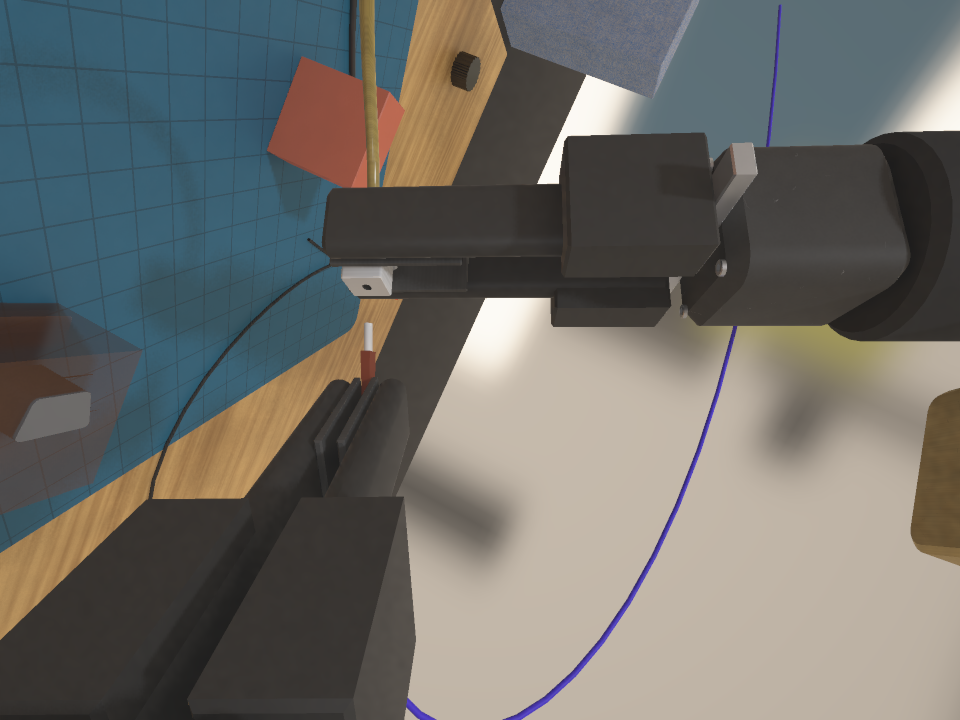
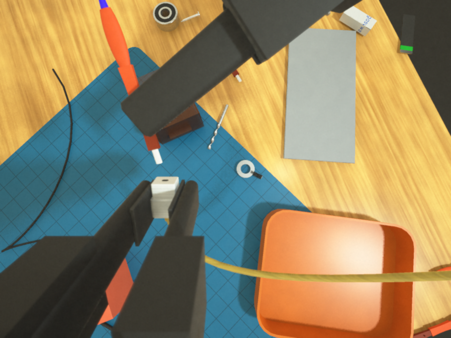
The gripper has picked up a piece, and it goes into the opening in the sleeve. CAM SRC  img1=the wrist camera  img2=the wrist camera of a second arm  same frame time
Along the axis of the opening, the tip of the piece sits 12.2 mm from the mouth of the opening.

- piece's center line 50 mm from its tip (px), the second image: [130, 82]
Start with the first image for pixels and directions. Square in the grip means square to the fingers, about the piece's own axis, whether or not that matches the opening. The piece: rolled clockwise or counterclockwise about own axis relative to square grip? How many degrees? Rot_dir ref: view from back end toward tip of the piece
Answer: Unclear from this view: somewhere between 13° clockwise and 25° counterclockwise. A closer look or another angle would help.
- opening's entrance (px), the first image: [366, 287]
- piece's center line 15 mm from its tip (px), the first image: [368, 367]
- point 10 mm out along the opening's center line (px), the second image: [163, 166]
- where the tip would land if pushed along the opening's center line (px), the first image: [370, 290]
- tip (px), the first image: [368, 323]
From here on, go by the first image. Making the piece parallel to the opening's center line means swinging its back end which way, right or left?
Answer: left
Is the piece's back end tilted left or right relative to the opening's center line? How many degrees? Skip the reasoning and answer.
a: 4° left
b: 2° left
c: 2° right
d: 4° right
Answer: d
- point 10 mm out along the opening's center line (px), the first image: [364, 314]
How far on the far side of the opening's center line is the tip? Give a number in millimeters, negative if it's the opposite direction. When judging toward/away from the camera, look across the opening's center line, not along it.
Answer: 2.1
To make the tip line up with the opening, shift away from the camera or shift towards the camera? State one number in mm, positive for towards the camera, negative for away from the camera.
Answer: 2.1
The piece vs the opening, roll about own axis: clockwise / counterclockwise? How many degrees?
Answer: Hard to tell from this view: somewhere between 33° clockwise and 6° counterclockwise. A closer look or another angle would help.
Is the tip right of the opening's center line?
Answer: yes
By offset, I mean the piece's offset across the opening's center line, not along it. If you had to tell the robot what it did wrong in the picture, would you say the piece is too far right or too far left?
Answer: I'd say it's too far right.
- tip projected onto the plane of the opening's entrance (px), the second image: [161, 180]
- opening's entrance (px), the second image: [165, 180]
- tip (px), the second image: [159, 163]
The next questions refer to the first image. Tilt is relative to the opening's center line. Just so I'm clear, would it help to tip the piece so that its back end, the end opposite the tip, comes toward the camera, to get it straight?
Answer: Yes
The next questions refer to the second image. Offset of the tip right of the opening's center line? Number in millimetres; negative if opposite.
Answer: -2.5
